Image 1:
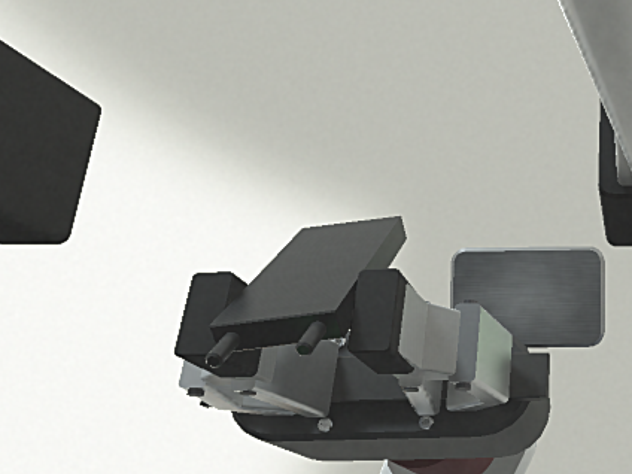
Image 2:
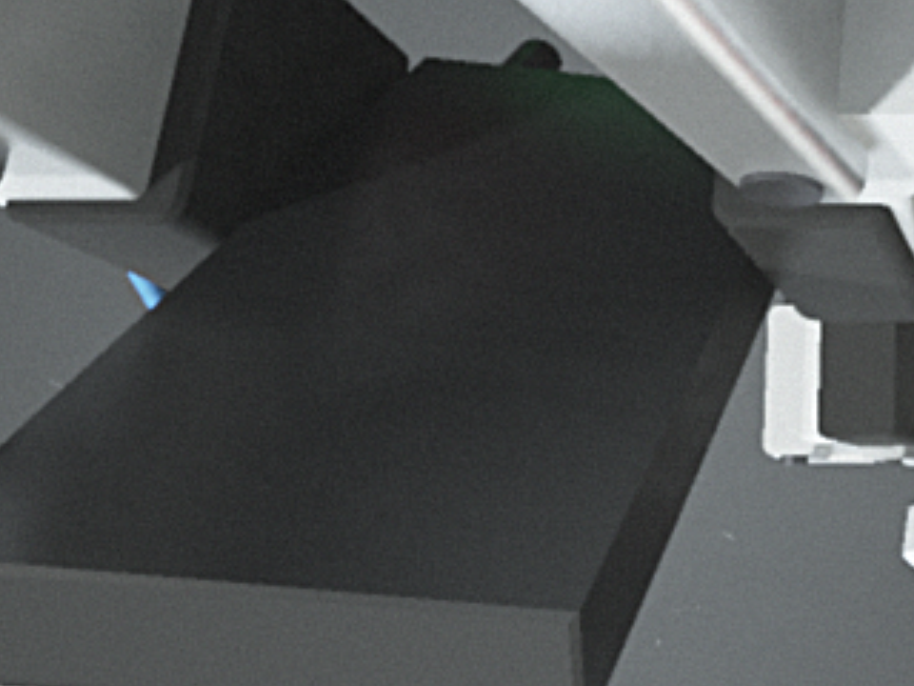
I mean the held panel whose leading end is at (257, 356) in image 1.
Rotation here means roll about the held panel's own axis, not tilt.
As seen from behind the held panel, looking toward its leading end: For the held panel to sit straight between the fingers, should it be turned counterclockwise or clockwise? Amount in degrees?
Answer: counterclockwise, 6.6 degrees

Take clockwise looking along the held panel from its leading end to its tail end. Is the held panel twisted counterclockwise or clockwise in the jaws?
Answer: counterclockwise

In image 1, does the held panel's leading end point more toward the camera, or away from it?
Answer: toward
